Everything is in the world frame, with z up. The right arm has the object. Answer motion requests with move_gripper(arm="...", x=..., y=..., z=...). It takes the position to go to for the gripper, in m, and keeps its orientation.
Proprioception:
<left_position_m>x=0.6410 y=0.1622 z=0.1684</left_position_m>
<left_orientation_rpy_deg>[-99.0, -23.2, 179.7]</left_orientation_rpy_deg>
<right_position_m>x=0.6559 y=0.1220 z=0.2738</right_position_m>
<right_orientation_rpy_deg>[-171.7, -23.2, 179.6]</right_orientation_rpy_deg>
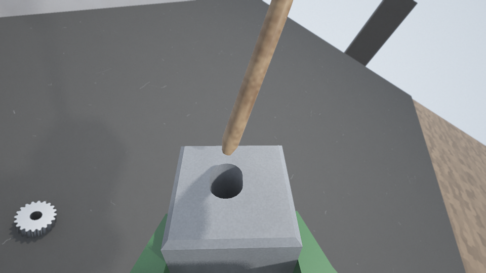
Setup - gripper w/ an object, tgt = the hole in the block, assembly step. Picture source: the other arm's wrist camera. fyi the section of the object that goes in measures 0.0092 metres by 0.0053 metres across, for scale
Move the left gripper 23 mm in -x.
move_gripper(arm="left", x=0.6180, y=0.1622, z=0.1684)
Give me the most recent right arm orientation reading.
[-171.7, -23.2, 179.6]
